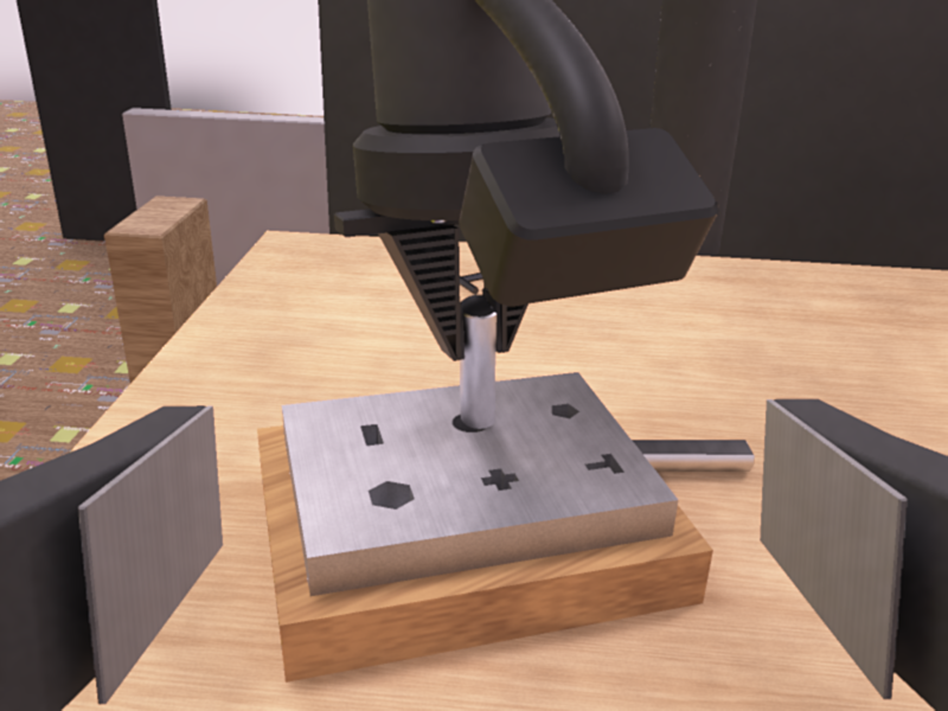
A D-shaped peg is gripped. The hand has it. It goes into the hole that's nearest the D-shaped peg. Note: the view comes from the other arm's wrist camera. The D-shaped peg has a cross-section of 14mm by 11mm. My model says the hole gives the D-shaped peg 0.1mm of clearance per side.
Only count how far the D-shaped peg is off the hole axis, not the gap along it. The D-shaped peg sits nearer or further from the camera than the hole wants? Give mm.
Further, 2 mm.

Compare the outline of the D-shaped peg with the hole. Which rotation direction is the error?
Counterclockwise

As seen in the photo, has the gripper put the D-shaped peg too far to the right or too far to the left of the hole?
It has put it too far to the right.

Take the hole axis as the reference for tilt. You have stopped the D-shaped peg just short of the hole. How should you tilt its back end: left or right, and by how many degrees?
Right, 2°

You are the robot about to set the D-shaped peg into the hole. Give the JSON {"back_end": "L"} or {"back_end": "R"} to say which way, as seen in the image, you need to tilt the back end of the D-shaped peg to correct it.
{"back_end": "R"}

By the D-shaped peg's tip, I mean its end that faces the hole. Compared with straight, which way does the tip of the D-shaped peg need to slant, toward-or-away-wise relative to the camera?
Toward the camera

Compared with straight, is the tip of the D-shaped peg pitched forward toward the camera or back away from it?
The tip is pitched back away from the camera.

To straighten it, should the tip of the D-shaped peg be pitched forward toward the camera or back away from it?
The tip should be pitched forward toward the camera.
